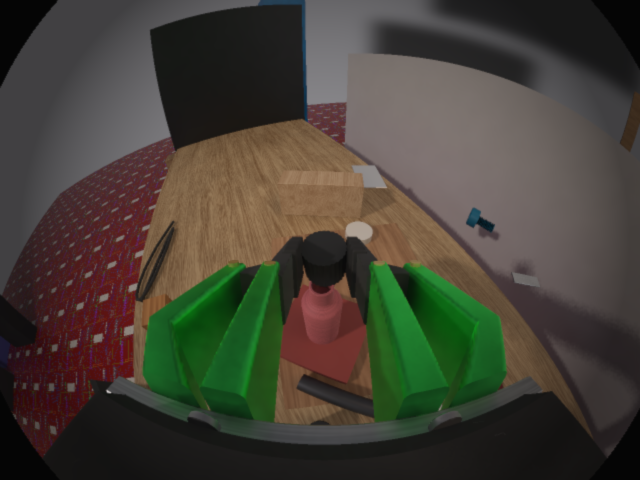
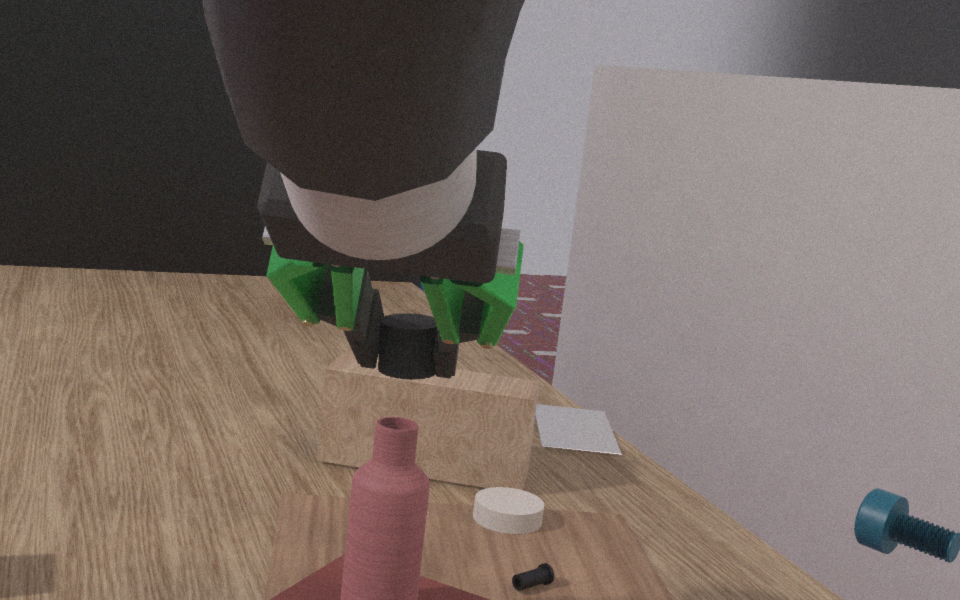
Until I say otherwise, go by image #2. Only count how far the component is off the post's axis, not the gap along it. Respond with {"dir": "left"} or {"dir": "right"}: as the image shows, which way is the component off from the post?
{"dir": "right"}
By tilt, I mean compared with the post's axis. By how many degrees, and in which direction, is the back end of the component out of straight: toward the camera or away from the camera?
2°, toward the camera
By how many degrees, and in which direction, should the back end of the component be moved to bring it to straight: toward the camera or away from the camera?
2°, away from the camera
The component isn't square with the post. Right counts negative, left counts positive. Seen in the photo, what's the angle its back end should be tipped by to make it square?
-3°
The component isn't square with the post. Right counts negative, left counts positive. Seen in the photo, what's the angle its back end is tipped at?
3°
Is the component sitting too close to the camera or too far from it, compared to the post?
Too close
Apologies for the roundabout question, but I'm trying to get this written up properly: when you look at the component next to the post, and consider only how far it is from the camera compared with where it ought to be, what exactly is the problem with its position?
It's too close to the camera
